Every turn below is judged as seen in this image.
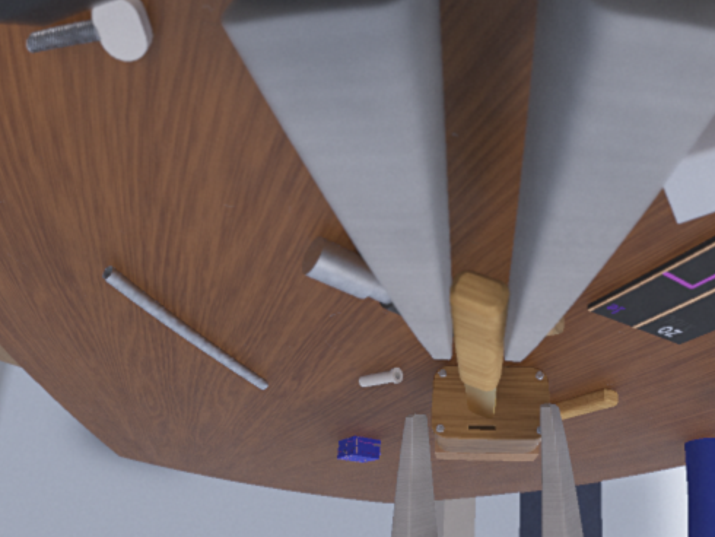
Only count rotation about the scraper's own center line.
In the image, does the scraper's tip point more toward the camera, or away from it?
Away

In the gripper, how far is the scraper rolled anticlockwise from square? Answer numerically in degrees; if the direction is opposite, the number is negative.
-21.2
